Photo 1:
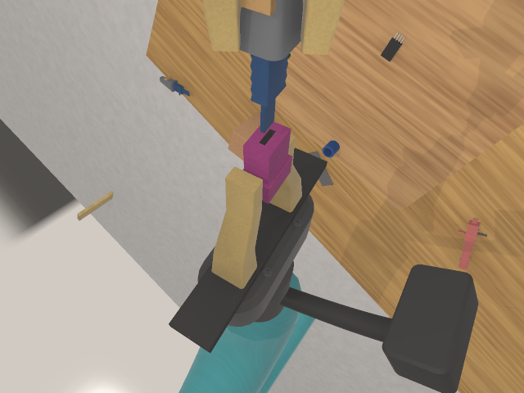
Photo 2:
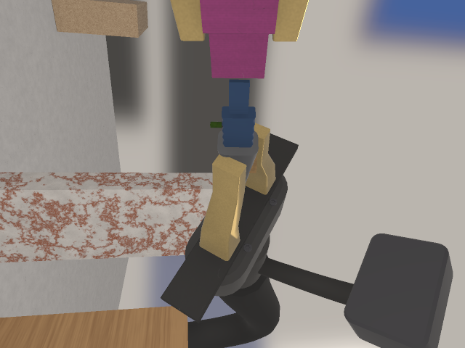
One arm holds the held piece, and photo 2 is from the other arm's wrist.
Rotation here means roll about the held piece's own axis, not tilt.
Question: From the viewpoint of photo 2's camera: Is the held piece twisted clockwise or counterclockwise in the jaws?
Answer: counterclockwise
